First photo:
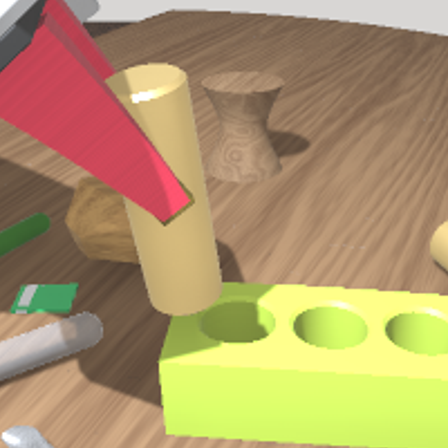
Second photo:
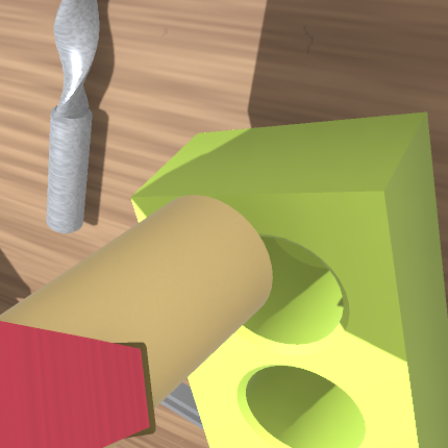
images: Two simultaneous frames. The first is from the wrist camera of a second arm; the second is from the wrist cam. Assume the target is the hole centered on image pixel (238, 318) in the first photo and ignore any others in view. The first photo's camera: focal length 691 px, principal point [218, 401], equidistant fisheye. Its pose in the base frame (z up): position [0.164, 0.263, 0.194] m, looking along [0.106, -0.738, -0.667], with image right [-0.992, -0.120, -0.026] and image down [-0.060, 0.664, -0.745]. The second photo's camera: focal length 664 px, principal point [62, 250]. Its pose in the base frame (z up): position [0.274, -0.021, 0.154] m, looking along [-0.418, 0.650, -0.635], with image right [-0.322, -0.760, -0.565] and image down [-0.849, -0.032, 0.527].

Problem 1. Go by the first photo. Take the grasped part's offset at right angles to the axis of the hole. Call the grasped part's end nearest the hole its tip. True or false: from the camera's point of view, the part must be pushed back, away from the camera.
True
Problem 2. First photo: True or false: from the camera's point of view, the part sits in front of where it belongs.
True
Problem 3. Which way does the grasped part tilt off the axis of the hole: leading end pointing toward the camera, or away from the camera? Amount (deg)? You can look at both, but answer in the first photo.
Away, 7°
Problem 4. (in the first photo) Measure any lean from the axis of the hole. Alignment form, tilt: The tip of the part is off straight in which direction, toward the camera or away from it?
The tip is off straight by 7° away from the camera.
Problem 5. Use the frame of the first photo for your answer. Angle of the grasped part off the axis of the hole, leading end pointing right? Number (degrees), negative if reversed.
6
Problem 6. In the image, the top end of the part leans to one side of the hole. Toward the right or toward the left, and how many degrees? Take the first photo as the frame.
Toward the left, 6°
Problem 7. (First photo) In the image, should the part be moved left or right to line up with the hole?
Right
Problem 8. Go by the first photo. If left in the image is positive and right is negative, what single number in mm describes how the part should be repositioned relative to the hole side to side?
-20 mm
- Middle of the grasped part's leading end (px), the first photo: [186, 294]
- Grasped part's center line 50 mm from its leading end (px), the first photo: [162, 182]
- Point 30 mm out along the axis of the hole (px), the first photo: [237, 252]
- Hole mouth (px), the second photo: [272, 296]
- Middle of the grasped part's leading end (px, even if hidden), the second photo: [214, 254]
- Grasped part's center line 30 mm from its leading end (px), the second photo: [121, 328]
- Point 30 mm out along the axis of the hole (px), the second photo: [217, 383]
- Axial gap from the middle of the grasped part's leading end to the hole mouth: 13 mm
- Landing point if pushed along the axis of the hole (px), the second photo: [238, 223]
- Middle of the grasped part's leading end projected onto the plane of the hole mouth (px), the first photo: [188, 321]
